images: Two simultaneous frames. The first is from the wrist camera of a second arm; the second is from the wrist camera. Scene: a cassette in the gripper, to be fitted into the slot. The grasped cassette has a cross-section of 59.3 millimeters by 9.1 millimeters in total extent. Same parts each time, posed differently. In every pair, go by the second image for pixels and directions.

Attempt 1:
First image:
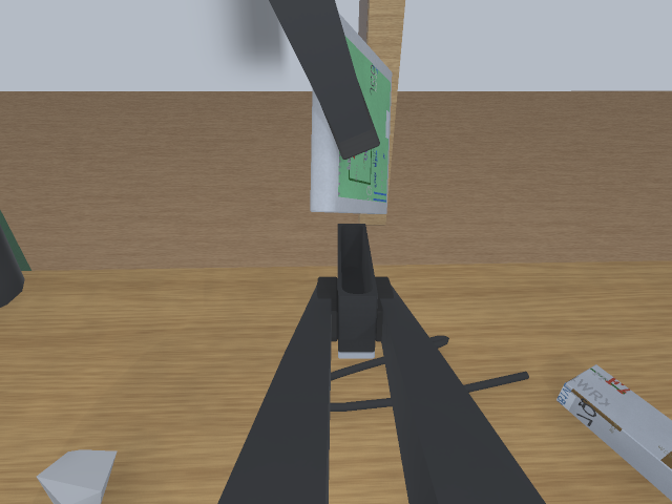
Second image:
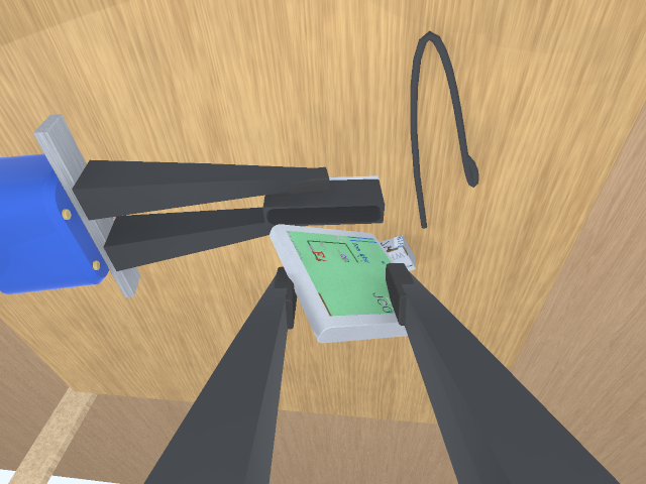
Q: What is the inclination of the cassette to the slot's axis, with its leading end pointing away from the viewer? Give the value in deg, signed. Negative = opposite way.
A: -2
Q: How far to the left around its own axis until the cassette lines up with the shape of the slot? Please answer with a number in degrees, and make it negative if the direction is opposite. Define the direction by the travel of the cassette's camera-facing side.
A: 25
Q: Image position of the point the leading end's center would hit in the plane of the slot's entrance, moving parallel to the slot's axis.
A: (324, 214)
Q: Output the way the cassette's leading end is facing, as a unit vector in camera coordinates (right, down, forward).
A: [-0.38, -0.63, 0.68]
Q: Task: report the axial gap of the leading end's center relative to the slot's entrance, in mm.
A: 16.9

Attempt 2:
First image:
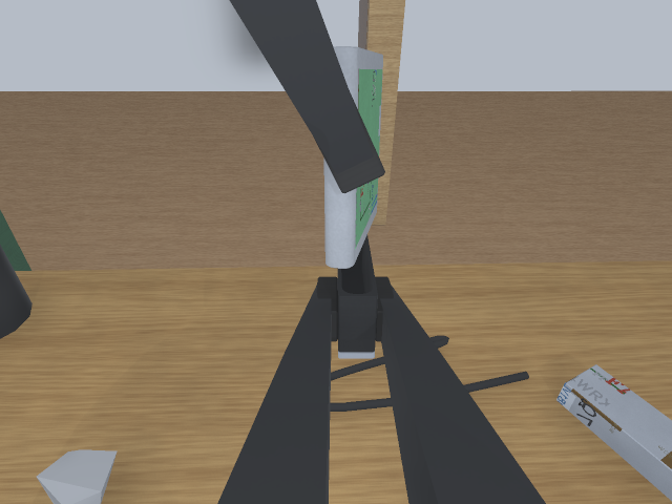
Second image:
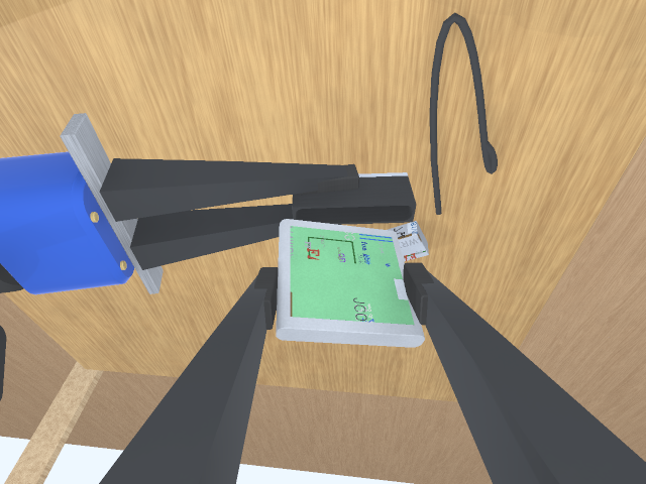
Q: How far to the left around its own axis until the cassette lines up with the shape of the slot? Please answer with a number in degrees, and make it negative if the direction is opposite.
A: 13
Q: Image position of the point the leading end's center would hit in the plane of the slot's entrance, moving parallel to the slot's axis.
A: (338, 215)
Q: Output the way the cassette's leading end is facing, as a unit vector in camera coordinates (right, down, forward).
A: [-0.06, -0.71, 0.70]
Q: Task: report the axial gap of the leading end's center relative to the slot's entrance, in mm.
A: 12.0

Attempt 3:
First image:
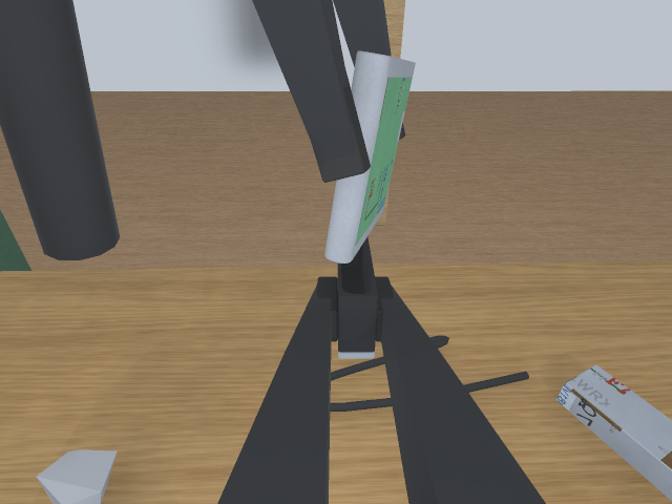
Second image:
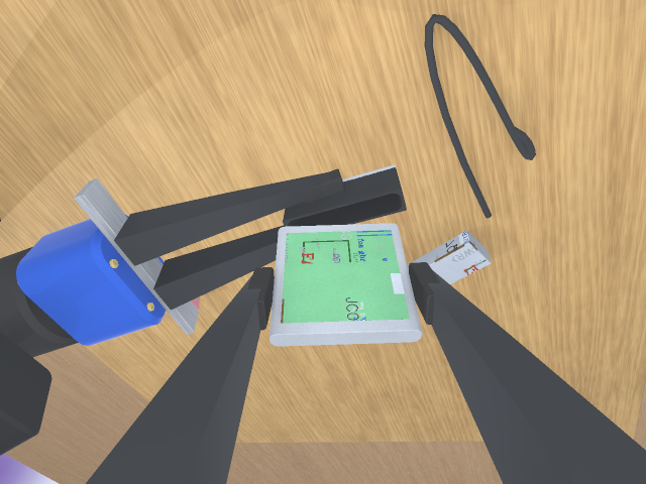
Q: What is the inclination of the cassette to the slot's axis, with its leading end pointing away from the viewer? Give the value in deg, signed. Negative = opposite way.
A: -9
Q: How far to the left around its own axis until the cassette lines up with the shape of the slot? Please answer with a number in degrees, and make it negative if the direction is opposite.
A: 17
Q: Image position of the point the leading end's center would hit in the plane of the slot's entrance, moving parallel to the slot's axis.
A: (338, 218)
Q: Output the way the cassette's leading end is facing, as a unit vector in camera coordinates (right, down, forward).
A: [-0.02, -0.71, 0.70]
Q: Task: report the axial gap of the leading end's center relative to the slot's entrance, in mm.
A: 11.0
